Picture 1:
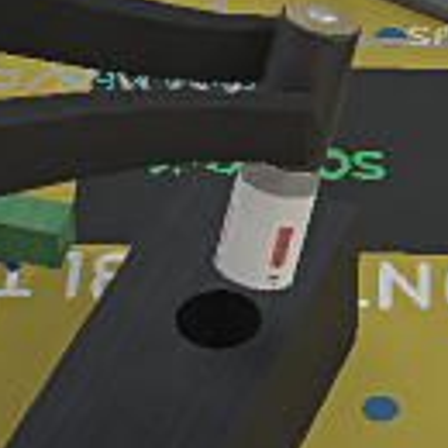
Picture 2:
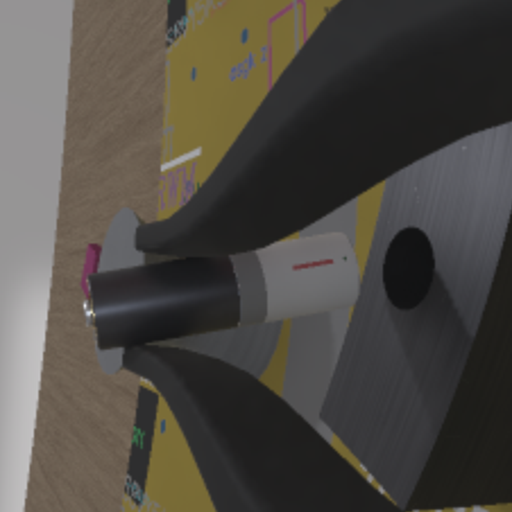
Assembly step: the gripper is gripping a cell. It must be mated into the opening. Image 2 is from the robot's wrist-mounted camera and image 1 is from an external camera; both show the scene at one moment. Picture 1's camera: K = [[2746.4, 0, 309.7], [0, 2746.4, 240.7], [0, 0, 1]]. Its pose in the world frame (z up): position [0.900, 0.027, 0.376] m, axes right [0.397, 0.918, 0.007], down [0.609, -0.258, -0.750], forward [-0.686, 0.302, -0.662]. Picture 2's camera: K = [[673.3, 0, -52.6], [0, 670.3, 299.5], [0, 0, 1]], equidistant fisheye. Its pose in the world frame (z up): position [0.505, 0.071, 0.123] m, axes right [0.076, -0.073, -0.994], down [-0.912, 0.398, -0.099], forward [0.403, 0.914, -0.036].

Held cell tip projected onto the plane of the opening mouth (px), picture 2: (387, 275)
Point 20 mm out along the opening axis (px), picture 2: (325, 254)
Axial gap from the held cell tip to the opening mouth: 10.7 mm
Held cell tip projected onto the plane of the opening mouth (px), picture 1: (253, 315)
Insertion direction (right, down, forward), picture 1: [-0.01, 0.75, 0.66]
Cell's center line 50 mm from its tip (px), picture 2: (92, 312)
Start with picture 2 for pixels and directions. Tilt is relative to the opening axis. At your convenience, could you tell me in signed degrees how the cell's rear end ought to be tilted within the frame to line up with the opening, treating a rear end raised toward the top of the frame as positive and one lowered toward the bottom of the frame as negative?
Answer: +17°
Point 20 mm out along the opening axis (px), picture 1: (216, 236)
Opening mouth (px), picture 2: (407, 268)
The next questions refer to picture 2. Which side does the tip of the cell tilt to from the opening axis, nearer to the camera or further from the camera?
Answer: Nearer
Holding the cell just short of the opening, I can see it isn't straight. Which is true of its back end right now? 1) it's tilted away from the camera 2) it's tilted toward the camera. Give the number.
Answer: 1
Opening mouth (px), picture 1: (218, 319)
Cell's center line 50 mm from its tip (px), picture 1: (321, 19)
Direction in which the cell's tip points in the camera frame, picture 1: [-0.24, 0.87, 0.43]
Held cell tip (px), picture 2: (345, 269)
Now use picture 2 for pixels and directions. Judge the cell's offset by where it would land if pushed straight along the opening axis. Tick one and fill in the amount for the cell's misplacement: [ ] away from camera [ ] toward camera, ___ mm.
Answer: Away from camera, 6.1 mm
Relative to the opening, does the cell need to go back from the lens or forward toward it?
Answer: Forward toward the lens, 6.1 mm.
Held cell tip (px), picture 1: (253, 271)
